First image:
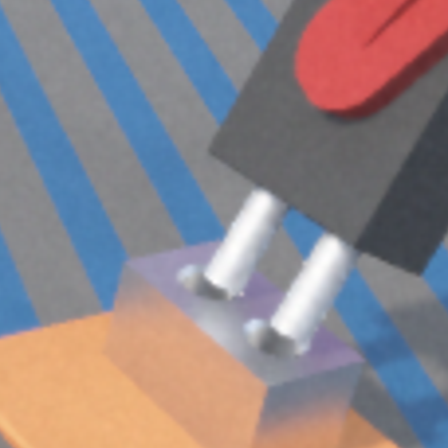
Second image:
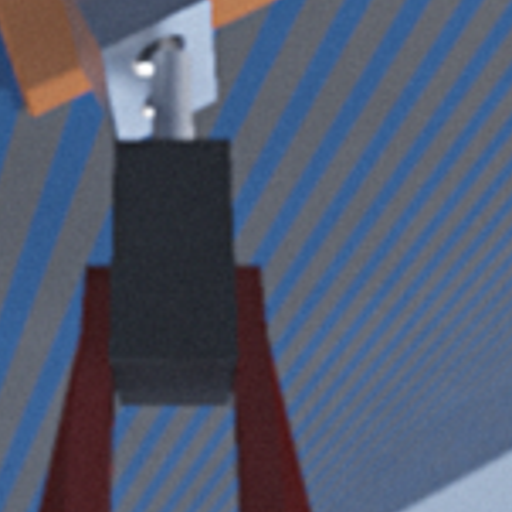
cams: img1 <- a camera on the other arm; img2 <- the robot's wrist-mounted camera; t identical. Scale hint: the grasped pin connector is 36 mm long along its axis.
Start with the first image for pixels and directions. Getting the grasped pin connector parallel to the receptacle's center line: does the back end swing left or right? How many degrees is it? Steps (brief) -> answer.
Tip at (254, 308)
20 mm back along its center line: (346, 153)
If it were straight, that would be at (298, 154)
The difference has a component of 47.2 px right
At about 9.29 px/mm, that's 47.2 / 9.29 = 5.1 mm
Its back end leans asin(5.1 / 20) = 15° that way, so its tip points left
Answer: Left, 15°
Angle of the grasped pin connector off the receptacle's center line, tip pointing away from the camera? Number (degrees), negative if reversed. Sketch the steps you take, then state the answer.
If it were straight, the grasped pin connector would be seen about 59° from end-on
It's seen about 83° from end-on
Its back end leans 83 - 59 = 24° farther from the camera, so its tip points closer to the camera
Answer: -24
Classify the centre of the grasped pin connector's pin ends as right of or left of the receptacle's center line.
Right
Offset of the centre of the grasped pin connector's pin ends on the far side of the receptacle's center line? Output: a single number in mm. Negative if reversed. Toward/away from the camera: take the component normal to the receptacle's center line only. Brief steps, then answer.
The first image: tip at (254, 308), receptacle at (242, 309)
The second image: tip at (171, 77), receptacle at (162, 76)
Let g be the gap along the axis, d the offset away from the first image's camera, and s the offset to the right in the first image
s ≈ 1.3 mm
In the first image it looks 0.5 mm out along the axis: 0.86 g + 0.52 d = 0.5
In the second image it looks 0.9 mm across the axis (right is positive): -0.84 d - 0.54 s = 0.9
Solving: g = 1.7 mm, d = -1.9 mm
Answer: -1.9
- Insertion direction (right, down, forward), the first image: [-0.17, 0.81, 0.56]
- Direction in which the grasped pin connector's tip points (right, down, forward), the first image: [-0.48, 0.85, 0.21]
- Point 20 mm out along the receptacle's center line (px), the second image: (239, 212)
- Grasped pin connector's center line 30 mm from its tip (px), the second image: (173, 331)
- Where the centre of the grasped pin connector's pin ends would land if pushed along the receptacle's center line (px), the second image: (165, 66)
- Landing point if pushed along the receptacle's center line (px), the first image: (251, 320)
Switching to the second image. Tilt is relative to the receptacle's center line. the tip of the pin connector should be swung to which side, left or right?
left
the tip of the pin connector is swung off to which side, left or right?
right
